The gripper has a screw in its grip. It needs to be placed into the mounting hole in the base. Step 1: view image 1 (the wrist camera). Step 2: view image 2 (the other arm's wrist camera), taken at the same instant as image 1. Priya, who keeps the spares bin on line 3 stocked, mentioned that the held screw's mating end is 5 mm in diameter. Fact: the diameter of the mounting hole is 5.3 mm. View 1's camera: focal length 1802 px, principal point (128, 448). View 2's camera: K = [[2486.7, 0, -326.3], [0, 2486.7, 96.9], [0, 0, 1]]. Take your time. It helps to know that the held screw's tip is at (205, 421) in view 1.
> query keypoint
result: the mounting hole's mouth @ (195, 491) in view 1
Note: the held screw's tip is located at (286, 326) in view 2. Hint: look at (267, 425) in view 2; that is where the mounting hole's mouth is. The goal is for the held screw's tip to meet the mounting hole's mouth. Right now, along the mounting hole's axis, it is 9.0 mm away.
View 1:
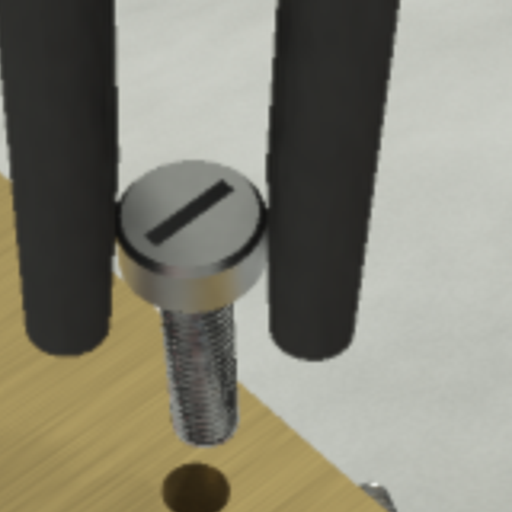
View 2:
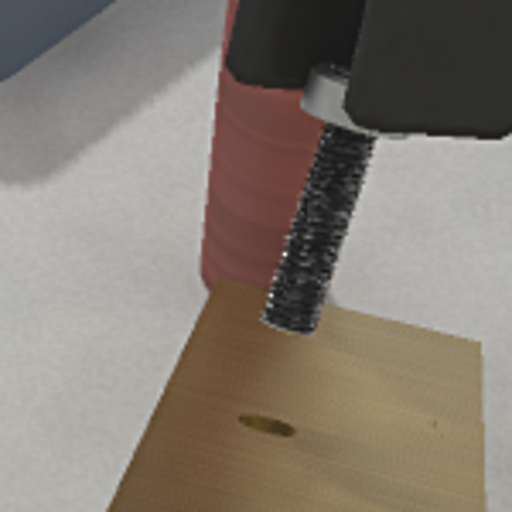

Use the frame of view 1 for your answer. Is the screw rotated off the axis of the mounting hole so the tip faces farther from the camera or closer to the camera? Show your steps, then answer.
If it were straight, the screw would be seen about 36° from end-on
It's seen about 34° from end-on
Its rear end leans 36 - 34 = 2° closer to the camera, so its tip points farther from the camera
Answer: farther
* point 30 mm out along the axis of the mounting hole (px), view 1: (203, 222)
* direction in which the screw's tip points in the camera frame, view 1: [0.08, 0.54, 0.84]
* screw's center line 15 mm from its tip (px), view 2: (339, 167)
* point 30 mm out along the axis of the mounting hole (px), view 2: (345, 98)
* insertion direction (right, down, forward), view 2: [-0.18, 0.96, 0.19]
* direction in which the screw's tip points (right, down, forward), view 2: [-0.25, 0.94, 0.22]
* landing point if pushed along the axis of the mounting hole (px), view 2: (263, 422)
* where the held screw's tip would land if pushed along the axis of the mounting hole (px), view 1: (203, 492)
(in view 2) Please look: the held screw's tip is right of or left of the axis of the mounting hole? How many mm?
left, 0.4 mm
